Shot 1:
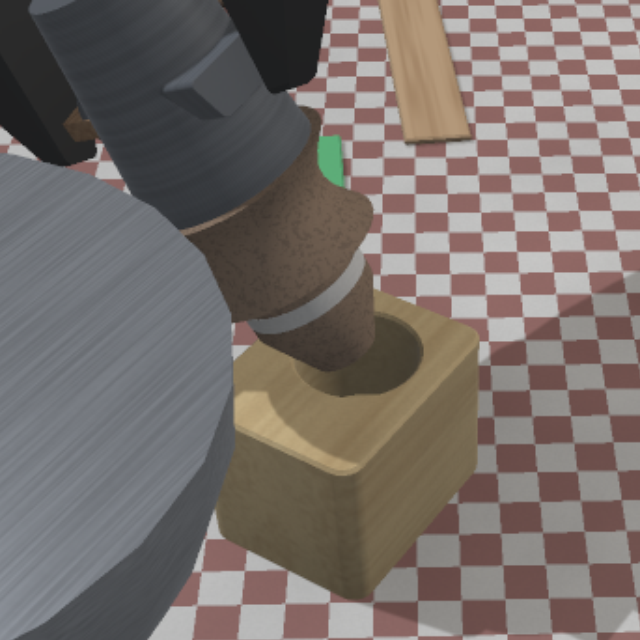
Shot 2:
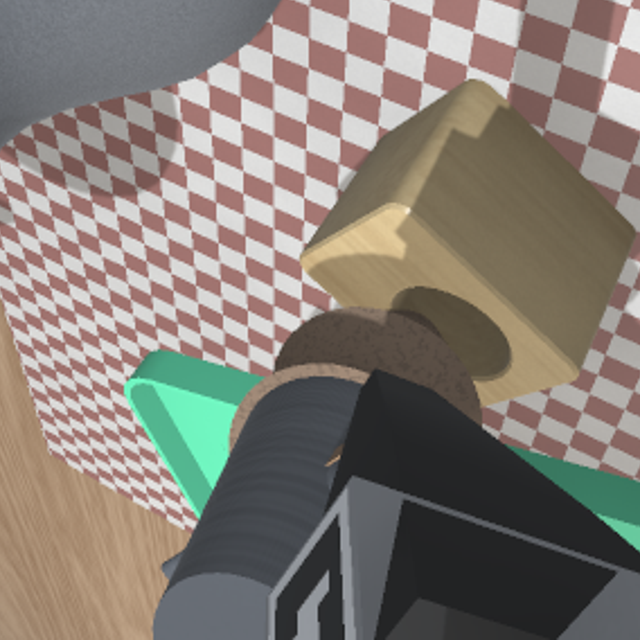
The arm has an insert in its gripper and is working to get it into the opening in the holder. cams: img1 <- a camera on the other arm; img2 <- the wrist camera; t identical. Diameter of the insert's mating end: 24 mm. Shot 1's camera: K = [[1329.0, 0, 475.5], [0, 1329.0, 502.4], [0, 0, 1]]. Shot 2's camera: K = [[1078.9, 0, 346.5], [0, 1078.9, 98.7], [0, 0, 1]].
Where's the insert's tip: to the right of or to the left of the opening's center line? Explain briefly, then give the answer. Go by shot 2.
Tip at (408, 341), opening at (447, 335)
Gap along the axis ≈ 5.9 mm
Pushed straight in, it lands at (421, 317)
Its miss has a component of 31.6 px to the left
Scale that way ≈ 5.44 px/mm
Offset = 31.6 / 5.44 = 5.8 mm
So: Left
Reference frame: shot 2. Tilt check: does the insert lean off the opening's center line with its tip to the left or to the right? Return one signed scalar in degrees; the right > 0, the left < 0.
-1
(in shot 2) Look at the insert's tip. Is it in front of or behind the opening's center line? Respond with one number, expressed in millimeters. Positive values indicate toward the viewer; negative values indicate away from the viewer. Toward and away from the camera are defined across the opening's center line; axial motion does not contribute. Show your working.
Shot 2: tip at (408, 341), opening at (447, 335)
Shot 1: tip at (344, 348), opening at (356, 352)
Let g be the gap along the axis, d the offset away from shot 2's camera, and s the offset to the right in shot 2
s ≈ -5.8 mm
In shot 2 it looks 4.5 mm out along the axis: 0.85 g + 0.53 d + 0.01 s = 4.5
In shot 1 it looks -2.2 mm across the axis (right is positive): 0.97 d + 0.24 s = -2.2
Solving: g = 5.9 mm, d = -0.8 mm
So: 0.8
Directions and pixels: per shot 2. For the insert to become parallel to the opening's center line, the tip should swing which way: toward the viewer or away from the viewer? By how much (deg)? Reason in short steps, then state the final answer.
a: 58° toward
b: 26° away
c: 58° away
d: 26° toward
If it were straight, the insert would be seen about 59° from end-on
It's seen about 33° from end-on
Its tail end leans 59 - 33 = 26° toward the viewer, so its tip points away from the viewer
So: d
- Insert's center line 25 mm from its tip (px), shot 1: (275, 242)
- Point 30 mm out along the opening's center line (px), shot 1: (347, 222)
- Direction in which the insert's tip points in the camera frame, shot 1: [0.43, 0.67, 0.61]
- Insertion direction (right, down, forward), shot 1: [-0.01, 0.68, 0.74]
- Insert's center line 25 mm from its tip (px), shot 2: (369, 415)
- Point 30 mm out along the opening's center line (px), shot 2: (376, 469)
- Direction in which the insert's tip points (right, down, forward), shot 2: [0.30, -0.28, 0.91]
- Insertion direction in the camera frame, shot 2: [0.46, -0.61, 0.64]
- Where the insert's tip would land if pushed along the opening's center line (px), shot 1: (346, 371)
